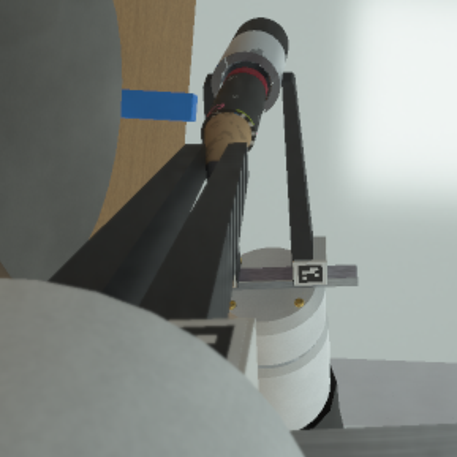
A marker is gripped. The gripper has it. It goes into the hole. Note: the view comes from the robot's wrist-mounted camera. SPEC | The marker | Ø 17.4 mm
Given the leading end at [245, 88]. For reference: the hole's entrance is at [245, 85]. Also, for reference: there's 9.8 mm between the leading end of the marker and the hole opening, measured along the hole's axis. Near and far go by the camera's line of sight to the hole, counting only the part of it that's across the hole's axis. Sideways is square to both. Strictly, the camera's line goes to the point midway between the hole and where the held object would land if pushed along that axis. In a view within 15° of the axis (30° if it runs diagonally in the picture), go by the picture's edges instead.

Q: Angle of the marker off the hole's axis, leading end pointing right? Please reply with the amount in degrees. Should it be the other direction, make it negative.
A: 0.0

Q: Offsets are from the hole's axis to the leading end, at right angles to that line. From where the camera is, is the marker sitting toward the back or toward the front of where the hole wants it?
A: front

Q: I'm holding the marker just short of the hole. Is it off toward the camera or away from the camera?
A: It's off toward the camera.
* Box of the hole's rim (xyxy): [221, 62, 269, 107]
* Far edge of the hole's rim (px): [237, 106]
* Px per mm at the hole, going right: 2.5
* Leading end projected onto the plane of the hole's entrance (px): [248, 81]
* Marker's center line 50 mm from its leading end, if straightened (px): [228, 133]
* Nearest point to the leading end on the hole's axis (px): [243, 92]
